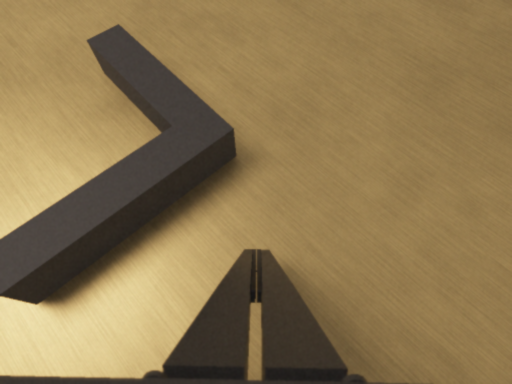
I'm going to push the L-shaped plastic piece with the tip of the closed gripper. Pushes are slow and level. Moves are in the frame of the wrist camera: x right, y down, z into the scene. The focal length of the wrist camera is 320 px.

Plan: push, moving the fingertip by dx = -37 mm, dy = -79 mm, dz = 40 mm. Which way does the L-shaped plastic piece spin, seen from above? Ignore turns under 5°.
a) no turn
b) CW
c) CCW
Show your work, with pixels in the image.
The push goes from (256, 253) to (193, 103).
In the image, it goes mostly up.
The center of mass is at (137, 145).
The push's line passes right of the center of mass.
Pushing up, right of the center of mass, turns it counterclockwise.
Answer: c

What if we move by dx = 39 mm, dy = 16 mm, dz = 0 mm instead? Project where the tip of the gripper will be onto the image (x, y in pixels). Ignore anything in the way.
(343, 288)

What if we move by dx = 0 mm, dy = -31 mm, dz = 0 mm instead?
(256, 185)

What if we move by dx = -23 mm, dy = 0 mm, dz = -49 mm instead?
(181, 285)
